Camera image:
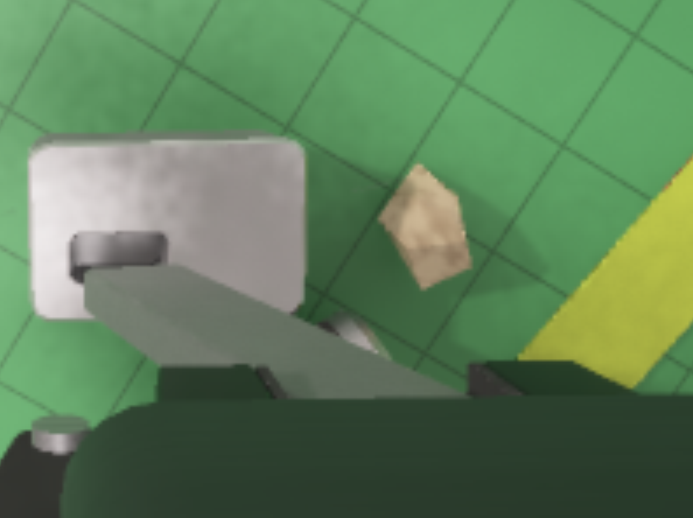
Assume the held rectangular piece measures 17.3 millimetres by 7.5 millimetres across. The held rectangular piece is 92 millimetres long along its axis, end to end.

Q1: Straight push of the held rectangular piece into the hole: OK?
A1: No. Swing the held rectangular piece's back end 12 degrees to the left, pivoting on its tip. Move the held rectangular piece 0.0012 m toward the bottom of the picture. Then guide it straight in.
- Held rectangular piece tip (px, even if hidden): (133, 287)
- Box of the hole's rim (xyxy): [69, 233, 169, 284]
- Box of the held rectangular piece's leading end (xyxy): [86, 266, 180, 310]
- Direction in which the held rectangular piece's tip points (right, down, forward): [-0.22, -0.16, 0.96]
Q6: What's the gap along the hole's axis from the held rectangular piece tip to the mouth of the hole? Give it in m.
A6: Can't tell exactly when looking along the axis: about 0.0180 to 0.0410 m. A side view would settle it.
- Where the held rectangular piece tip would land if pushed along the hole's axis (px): (119, 253)
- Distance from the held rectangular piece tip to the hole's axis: 0.0012 m
